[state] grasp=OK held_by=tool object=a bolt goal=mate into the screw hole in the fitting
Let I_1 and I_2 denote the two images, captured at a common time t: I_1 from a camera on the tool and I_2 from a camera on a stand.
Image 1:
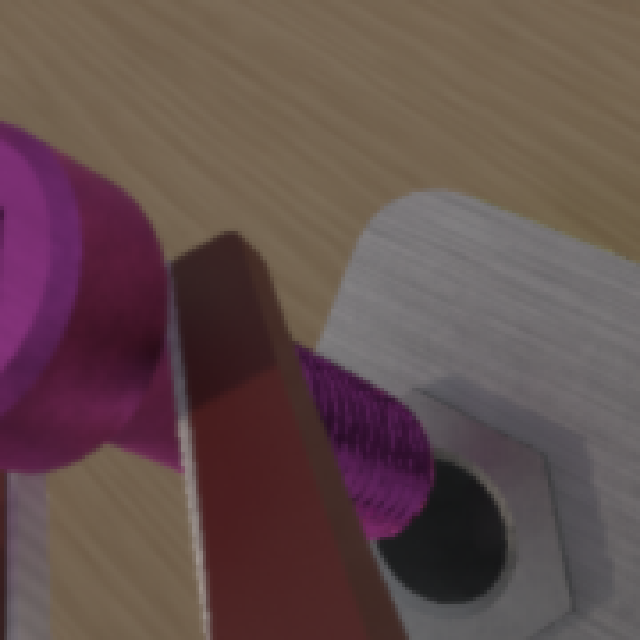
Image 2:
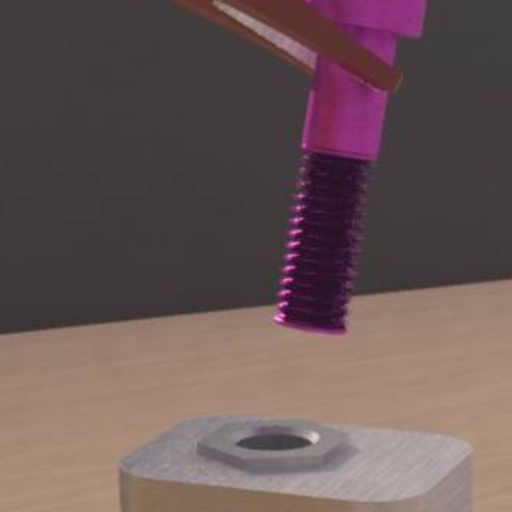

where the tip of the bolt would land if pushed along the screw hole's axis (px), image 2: [311, 437]
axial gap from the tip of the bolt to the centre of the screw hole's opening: 23.5 mm
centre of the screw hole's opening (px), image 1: [434, 530]

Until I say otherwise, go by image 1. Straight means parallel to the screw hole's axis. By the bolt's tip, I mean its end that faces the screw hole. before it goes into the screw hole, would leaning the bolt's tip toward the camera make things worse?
yes

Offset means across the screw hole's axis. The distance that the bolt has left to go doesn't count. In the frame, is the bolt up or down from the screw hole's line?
It's up from the line in the frame.

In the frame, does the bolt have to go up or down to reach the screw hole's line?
It has to go down in the frame.
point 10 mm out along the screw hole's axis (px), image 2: [273, 391]
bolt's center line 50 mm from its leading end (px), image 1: [121, 350]
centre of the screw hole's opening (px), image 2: [273, 438]
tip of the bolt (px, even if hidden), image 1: [367, 461]
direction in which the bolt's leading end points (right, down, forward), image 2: [-0.15, 0.98, 0.10]
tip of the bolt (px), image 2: [310, 327]
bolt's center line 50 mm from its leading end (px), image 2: [349, 88]
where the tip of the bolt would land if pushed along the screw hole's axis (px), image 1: [428, 460]
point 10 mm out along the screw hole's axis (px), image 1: [410, 535]

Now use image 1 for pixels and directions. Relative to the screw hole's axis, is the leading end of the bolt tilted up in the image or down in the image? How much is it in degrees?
down, 11 deg

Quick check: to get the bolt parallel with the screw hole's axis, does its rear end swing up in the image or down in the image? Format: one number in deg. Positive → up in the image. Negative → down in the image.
-11

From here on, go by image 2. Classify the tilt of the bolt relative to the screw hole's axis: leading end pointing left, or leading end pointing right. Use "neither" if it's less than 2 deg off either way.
left
